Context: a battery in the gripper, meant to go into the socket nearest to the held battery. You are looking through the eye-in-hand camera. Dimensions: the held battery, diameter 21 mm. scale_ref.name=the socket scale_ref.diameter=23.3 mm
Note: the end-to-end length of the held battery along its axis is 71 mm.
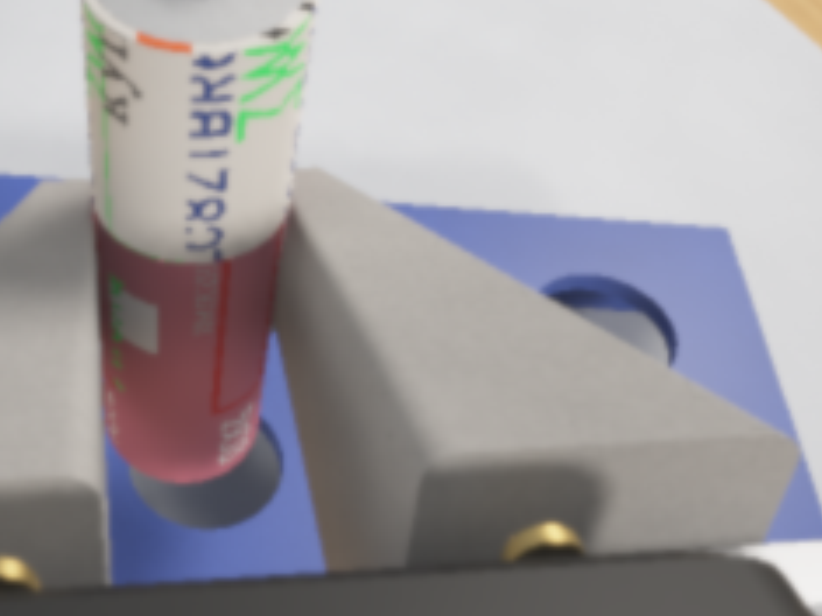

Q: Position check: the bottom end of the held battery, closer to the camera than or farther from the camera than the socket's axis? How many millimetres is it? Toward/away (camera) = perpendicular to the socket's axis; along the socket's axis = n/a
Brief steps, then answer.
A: Bottom at [181, 416], socket at [205, 458]
Gap along the axis ≈ 15.0 mm
Pushed straight in, it lands at [178, 471]
Its miss has a component of 15.1 px closer to the camera
Scale that way ≈ 5.89 px/mm
Offset = 15.1 / 5.89 = 2.6 mm
So: 2.6 mm closer

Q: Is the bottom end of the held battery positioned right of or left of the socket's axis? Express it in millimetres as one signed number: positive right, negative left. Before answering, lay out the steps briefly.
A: Bottom at [181, 416], socket at [205, 458]
Gap along the axis ≈ 15.0 mm
Pushed straight in, it lands at [178, 471]
Its miss has a component of 25.9 px left
Scale that way ≈ 6.74 px/mm
Offset = 25.9 / 6.74 = 3.8 mm
So: -3.8

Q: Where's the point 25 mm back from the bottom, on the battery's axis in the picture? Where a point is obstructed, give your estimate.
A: [185, 301]

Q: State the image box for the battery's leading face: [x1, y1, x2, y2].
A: [104, 354, 257, 483]

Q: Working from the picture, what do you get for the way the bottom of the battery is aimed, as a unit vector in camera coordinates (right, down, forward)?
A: [0.01, 0.65, 0.76]

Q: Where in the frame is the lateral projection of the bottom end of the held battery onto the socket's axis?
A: [209, 402]
